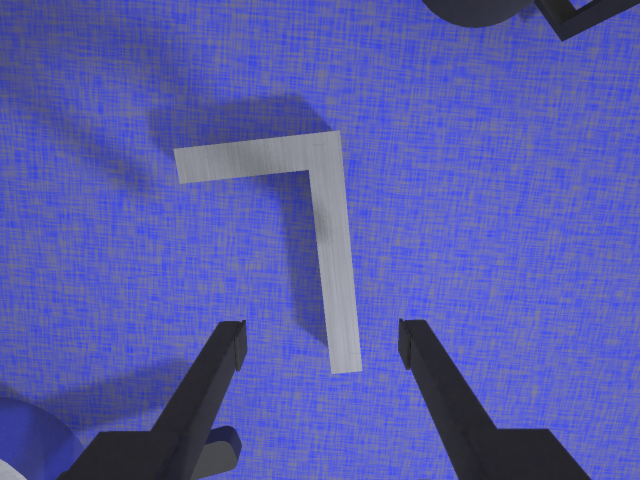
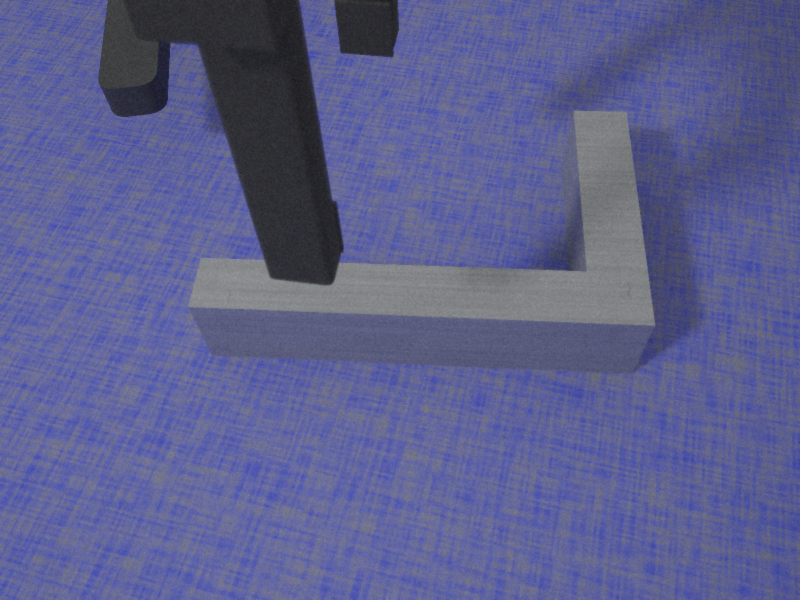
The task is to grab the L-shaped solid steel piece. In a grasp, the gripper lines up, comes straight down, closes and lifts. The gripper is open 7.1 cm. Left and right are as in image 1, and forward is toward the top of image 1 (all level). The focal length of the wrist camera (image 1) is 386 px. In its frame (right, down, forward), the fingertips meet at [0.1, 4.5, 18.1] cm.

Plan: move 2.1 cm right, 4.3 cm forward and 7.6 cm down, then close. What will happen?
It's held firmly, and lifts cleanly.

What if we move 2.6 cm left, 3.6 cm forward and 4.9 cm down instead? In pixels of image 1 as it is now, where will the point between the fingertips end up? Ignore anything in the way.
[277, 239]

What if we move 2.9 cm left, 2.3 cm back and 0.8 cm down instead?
[264, 371]
